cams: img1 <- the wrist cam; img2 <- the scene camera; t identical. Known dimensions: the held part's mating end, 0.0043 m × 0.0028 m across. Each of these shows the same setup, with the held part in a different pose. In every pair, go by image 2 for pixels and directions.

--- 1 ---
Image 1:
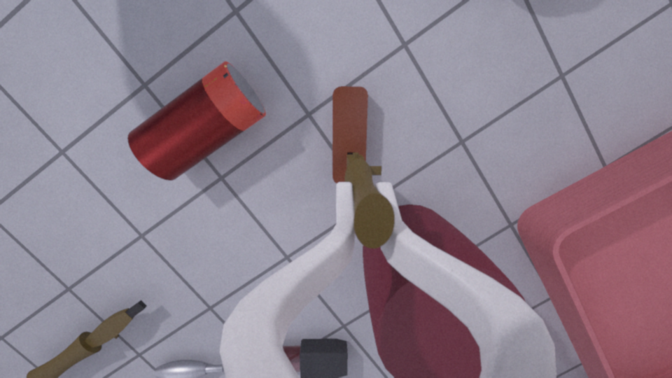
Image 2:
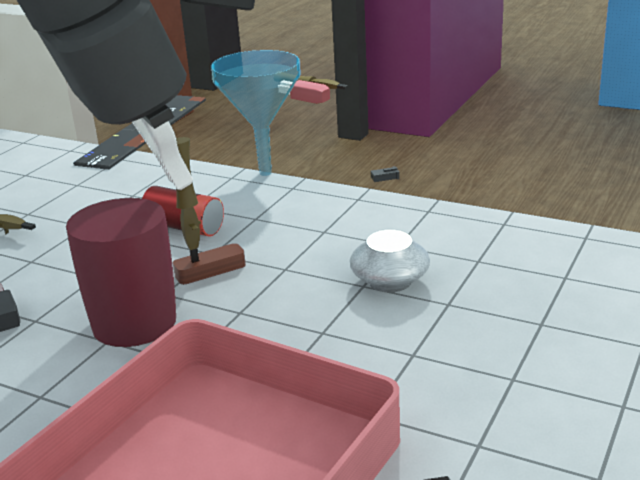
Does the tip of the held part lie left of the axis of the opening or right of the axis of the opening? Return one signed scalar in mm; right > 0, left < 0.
0.0
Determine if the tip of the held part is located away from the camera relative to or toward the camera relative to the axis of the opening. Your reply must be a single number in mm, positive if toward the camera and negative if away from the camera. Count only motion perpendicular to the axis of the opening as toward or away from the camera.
0.0

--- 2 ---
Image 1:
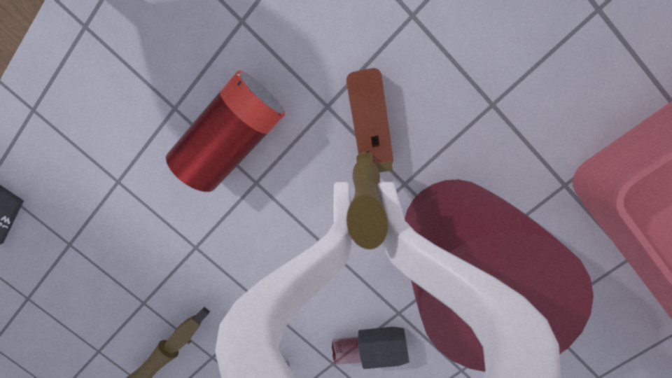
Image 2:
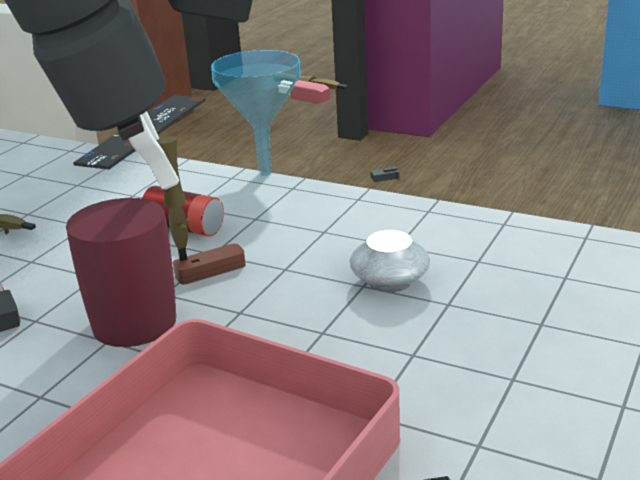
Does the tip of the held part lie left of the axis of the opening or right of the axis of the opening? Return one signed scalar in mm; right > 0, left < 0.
-6.8
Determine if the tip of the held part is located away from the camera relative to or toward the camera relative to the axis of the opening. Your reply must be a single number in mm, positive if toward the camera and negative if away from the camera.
-3.4

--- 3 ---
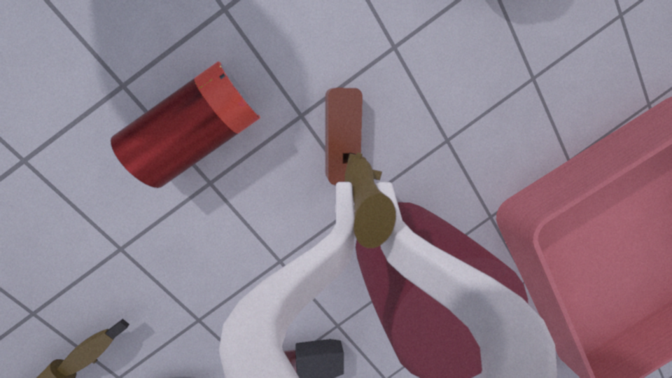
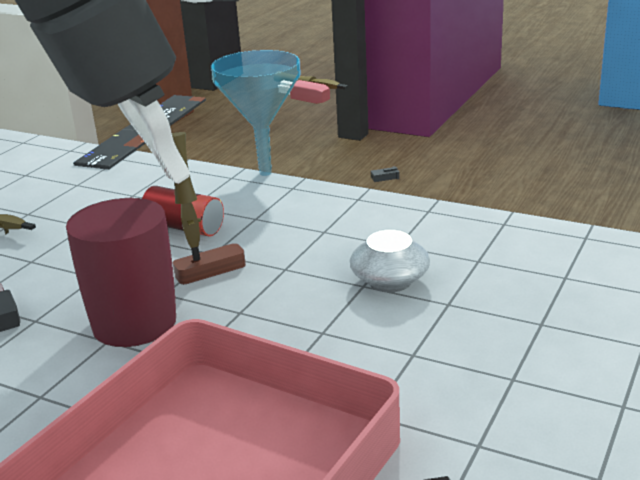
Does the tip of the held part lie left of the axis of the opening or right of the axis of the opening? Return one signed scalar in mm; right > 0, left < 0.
1.1
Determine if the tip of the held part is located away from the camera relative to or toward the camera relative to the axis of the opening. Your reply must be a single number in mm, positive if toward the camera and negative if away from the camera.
1.8

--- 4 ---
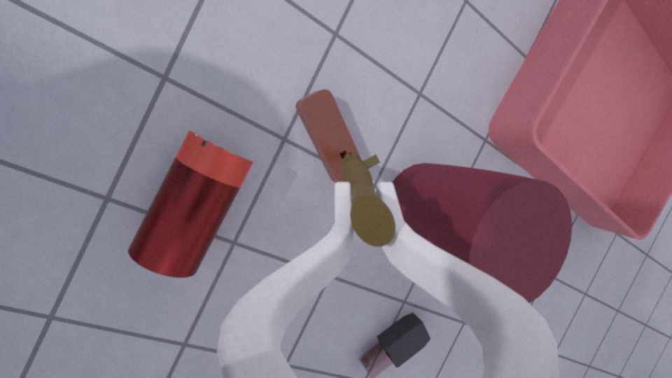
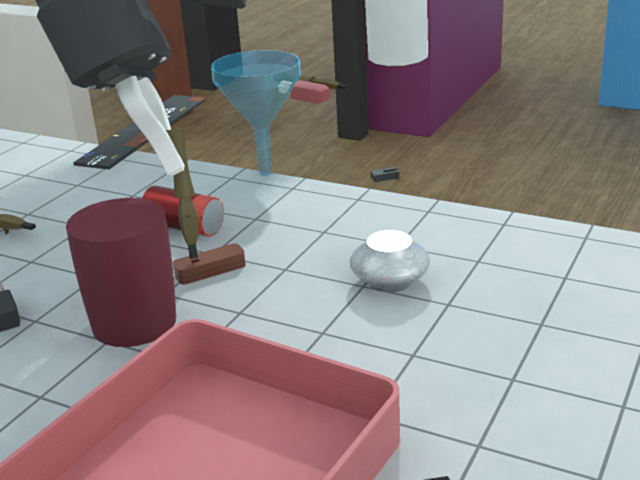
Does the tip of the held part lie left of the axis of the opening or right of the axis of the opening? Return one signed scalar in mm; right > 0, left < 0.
-0.5
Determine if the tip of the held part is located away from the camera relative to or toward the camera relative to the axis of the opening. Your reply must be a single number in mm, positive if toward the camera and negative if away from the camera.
1.5
